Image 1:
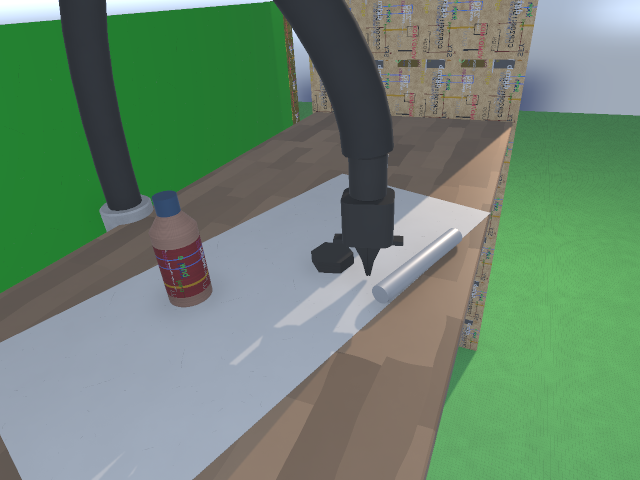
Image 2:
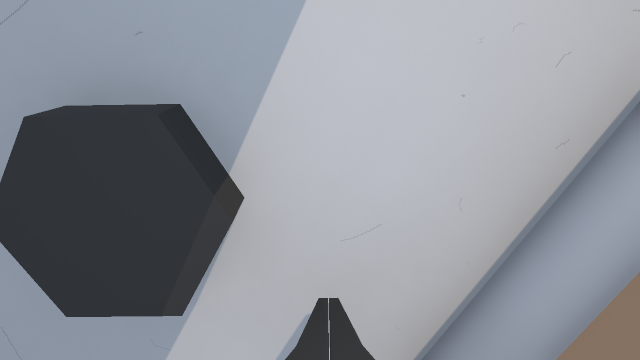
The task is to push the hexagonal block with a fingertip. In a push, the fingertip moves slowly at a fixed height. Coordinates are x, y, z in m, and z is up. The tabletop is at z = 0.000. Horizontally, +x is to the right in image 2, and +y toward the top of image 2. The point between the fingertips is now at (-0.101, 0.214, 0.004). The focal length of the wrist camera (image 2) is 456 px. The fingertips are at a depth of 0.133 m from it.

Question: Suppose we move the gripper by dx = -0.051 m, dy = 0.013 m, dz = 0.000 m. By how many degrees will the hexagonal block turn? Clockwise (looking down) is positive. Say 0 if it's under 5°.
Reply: 24
